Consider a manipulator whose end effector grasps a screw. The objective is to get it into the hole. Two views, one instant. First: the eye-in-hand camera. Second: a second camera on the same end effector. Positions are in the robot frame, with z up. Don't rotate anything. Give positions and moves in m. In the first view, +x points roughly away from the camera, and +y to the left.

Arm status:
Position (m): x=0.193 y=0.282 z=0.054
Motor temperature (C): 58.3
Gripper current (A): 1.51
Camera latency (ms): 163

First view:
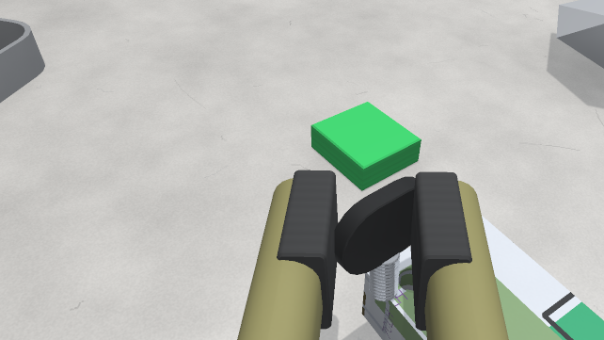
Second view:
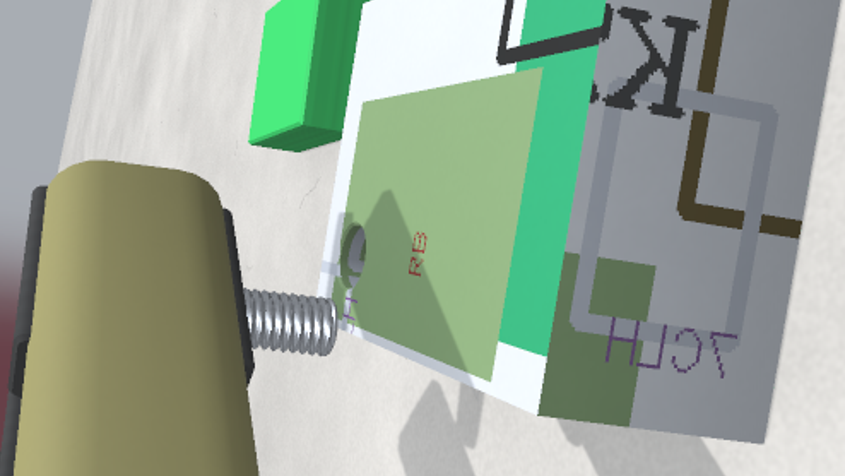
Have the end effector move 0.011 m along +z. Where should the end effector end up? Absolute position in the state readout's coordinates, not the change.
x=0.193 y=0.282 z=0.065
